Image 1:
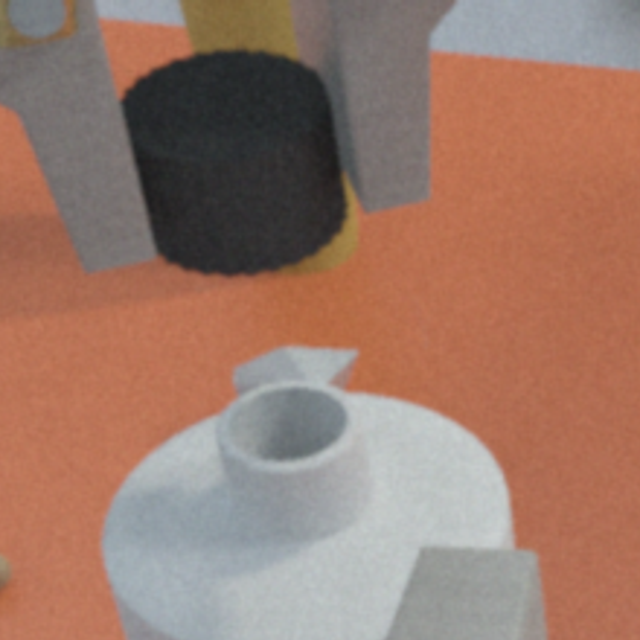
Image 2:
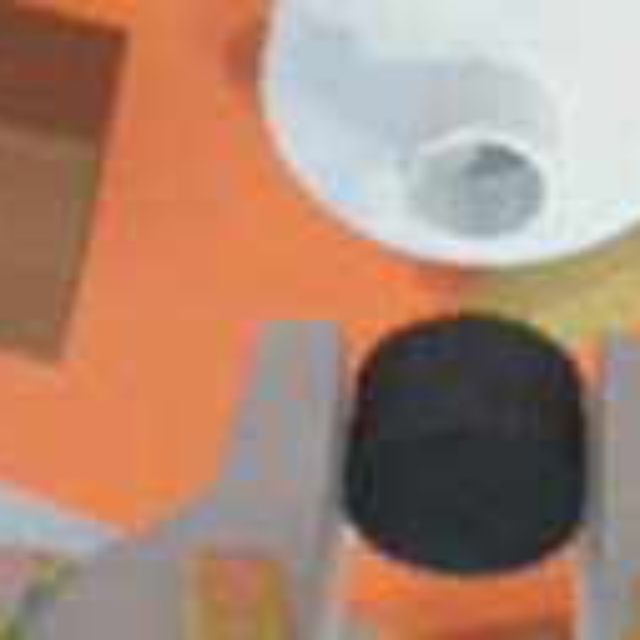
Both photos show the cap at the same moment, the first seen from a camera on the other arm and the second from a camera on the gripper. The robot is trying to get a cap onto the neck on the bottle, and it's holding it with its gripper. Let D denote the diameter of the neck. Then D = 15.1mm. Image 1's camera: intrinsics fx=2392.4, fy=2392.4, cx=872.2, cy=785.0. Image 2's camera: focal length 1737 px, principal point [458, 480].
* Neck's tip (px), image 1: [288, 423]
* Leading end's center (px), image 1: [246, 217]
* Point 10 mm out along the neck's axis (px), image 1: [272, 346]
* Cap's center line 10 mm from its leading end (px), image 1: [227, 126]
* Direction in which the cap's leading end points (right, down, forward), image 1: [-0.02, 0.68, 0.74]
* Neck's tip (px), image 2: [480, 192]
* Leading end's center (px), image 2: [470, 392]
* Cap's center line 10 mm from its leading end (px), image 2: [465, 484]
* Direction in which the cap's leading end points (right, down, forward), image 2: [0.04, -0.78, 0.63]
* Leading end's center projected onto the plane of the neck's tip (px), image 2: [480, 191]
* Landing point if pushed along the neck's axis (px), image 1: [288, 423]

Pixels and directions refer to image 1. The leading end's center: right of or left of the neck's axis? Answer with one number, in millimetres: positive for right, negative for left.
0.0

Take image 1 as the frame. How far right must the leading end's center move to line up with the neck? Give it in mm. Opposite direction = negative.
0.0

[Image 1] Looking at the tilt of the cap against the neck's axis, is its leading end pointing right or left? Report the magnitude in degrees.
Right, 0.1°
